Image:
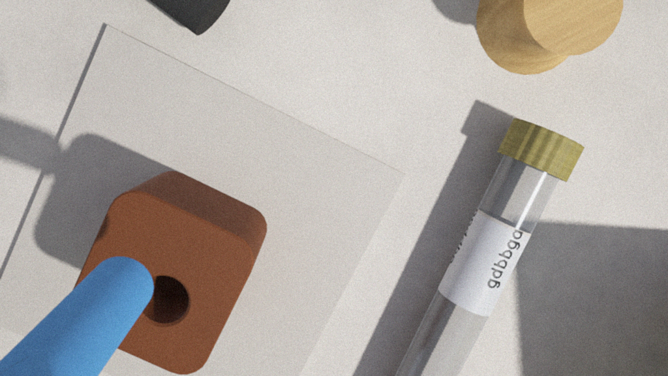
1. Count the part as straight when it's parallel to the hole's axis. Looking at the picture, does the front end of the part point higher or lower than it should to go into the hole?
higher
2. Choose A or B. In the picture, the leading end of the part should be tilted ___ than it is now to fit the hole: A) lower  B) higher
A
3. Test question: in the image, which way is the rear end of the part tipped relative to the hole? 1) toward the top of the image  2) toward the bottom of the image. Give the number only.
2
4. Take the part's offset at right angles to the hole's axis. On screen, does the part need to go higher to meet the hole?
No
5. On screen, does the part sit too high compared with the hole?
Yes
